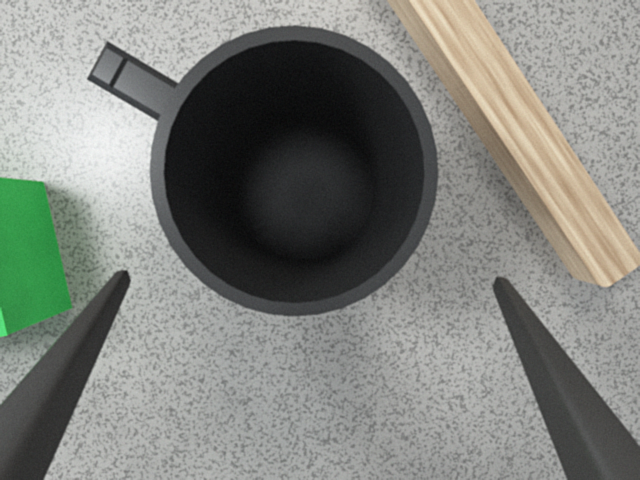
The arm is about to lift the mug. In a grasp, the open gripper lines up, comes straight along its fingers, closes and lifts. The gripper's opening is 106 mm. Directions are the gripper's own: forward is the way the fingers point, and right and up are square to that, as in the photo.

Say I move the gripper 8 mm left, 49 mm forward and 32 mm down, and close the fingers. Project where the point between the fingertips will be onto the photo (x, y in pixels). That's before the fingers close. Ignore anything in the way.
(295, 251)

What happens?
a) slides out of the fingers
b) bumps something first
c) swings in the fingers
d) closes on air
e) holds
a

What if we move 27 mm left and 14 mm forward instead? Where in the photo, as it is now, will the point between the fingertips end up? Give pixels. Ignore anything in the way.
(227, 246)

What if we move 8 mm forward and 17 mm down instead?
(312, 296)

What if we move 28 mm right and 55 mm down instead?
(385, 385)

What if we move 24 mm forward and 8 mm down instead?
(313, 245)

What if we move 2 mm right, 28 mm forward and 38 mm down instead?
(318, 297)

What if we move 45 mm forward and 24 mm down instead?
(313, 243)

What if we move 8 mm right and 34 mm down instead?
(334, 350)
